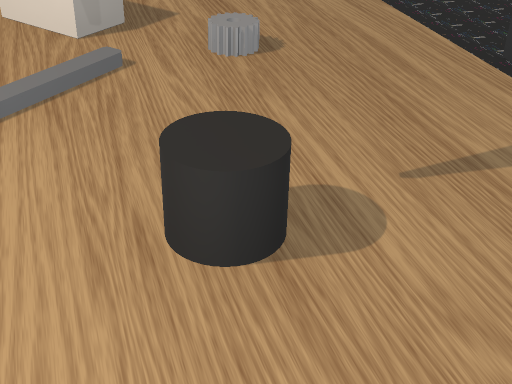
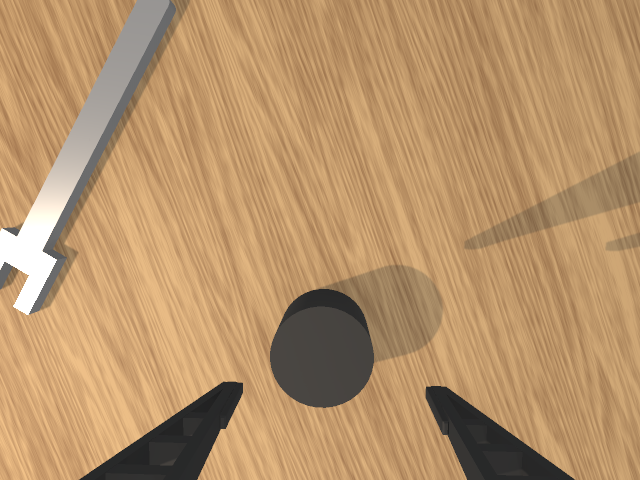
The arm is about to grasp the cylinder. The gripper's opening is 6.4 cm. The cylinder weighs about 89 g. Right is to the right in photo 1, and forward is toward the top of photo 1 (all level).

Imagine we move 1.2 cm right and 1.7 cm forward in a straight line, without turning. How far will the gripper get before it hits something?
All the way
